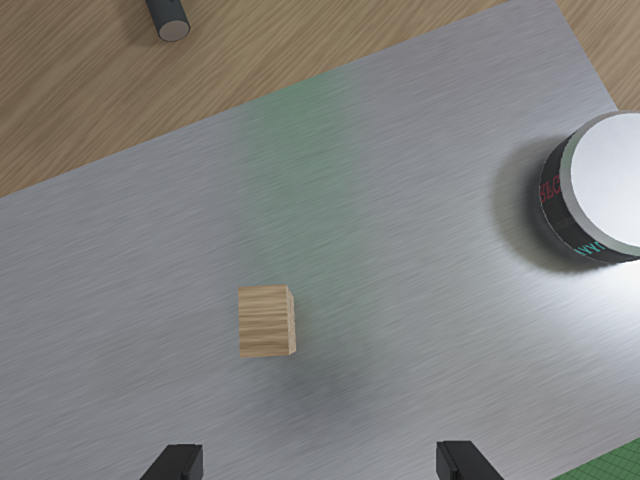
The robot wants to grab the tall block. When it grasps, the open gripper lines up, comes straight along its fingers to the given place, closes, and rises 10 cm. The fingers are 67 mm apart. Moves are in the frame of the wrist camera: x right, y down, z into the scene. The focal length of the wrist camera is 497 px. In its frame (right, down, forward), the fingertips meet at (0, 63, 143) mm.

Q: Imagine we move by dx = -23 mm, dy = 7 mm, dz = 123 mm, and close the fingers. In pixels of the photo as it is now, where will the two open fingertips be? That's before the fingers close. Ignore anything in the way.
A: (213, 370) and (338, 368)

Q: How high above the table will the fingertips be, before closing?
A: 21 mm

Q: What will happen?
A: The fingers miss it, and close on air.
